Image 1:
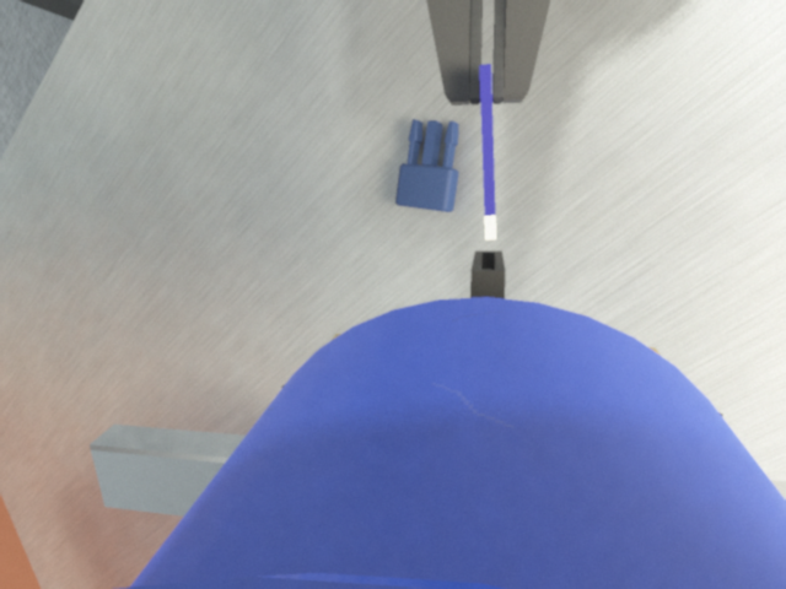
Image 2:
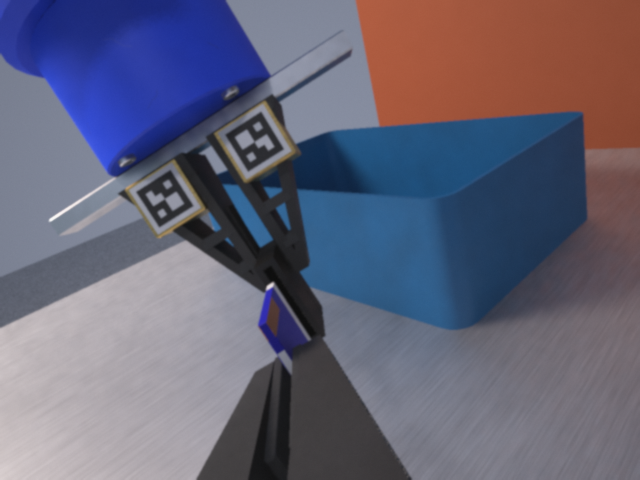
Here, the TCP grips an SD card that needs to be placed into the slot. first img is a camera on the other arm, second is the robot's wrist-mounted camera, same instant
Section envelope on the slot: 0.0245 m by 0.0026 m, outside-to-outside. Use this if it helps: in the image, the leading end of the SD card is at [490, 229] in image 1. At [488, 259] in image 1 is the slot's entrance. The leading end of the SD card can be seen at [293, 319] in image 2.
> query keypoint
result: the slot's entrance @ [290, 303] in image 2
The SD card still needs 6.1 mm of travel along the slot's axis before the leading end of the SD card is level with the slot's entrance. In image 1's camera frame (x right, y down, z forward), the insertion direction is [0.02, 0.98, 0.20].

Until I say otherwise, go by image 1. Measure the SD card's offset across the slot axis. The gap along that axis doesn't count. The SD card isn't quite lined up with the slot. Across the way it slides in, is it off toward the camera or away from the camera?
away
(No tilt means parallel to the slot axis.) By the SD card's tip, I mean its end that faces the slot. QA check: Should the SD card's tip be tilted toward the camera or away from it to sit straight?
The tip should be tilted 4° toward the camera.
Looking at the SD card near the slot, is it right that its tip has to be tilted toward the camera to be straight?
Yes
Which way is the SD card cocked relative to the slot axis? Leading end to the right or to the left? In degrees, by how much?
3° right
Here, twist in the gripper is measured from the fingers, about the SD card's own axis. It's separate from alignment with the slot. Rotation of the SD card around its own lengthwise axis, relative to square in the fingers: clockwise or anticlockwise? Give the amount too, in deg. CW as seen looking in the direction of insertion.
0°
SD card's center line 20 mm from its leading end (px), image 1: [487, 134]
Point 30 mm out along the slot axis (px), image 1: [492, 113]
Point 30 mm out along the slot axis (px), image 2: [287, 354]
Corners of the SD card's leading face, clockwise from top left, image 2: [267, 285], [273, 281], [320, 352], [313, 356]
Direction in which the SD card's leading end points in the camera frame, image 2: [-0.03, -0.15, 0.99]
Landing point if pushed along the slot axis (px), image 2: [294, 311]
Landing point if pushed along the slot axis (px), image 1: [490, 257]
